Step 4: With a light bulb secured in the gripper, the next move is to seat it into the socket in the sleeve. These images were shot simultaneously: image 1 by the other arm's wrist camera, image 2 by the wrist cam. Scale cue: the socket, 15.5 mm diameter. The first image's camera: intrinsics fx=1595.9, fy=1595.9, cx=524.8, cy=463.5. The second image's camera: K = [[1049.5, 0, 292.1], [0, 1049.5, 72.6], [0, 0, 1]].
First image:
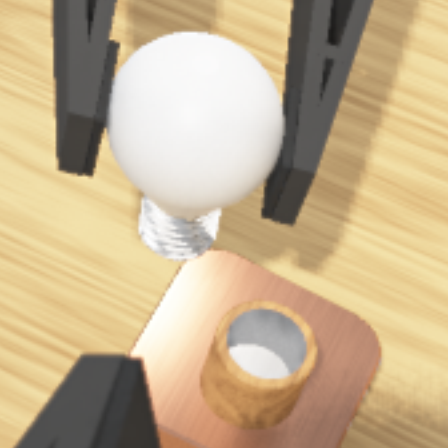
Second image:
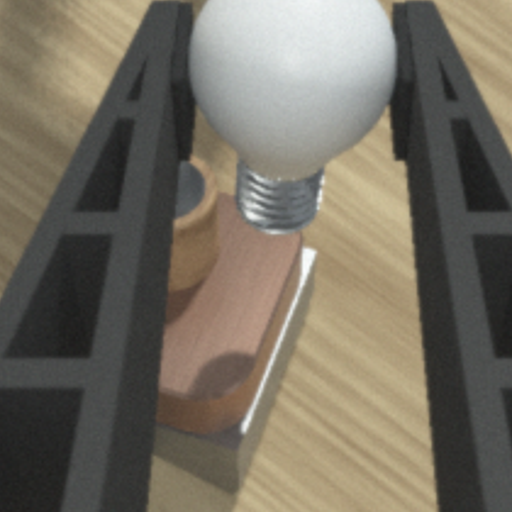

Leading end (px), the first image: (177, 232)
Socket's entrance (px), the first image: (267, 343)
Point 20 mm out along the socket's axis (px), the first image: (290, 287)
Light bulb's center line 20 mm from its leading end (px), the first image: (188, 165)
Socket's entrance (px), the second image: (162, 188)
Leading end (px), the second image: (276, 204)
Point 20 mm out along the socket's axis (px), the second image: (154, 107)
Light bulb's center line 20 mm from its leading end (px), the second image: (286, 118)
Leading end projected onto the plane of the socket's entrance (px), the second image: (276, 247)
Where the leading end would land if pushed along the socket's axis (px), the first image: (167, 264)
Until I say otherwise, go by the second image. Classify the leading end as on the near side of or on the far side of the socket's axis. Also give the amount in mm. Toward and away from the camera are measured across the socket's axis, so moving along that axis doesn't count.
14.7 mm to the near side
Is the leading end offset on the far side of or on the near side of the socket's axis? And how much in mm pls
14.7 mm to the near side
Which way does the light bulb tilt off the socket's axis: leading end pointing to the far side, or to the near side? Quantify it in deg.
1° to the far side
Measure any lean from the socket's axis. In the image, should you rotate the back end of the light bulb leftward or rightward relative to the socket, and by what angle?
Leftward, 4°
